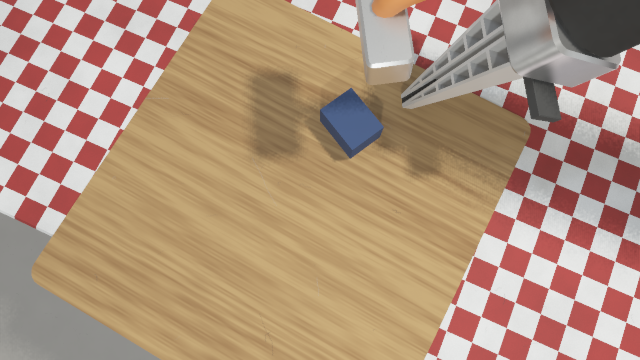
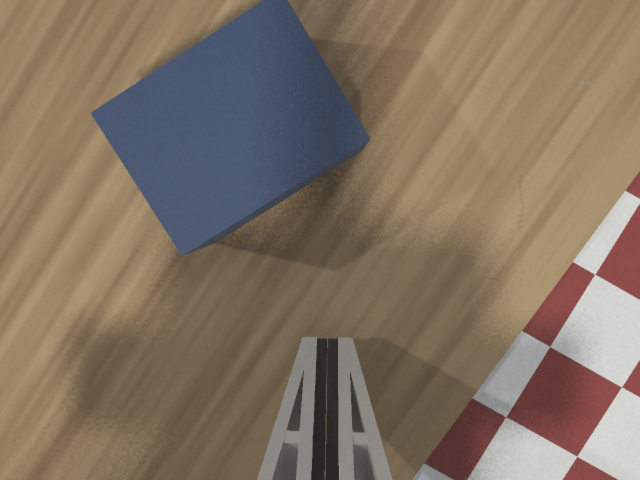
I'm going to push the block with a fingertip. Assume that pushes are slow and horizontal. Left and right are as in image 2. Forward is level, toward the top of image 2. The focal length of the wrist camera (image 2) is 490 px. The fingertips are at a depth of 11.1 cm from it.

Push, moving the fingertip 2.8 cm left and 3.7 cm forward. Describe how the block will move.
It slides, and turns clockwise by about 30° (seen from above).

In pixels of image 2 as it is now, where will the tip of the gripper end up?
(199, 187)

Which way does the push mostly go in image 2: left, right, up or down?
up

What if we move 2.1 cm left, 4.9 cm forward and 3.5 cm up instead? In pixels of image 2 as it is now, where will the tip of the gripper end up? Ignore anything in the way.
(186, 102)

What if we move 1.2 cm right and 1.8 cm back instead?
(379, 428)

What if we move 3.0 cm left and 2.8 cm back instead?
(196, 466)
